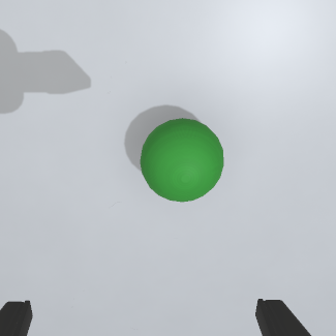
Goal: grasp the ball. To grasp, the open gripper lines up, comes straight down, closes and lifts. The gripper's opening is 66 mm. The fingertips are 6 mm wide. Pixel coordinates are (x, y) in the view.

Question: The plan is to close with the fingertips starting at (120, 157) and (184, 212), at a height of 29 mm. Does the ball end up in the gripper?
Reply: No.
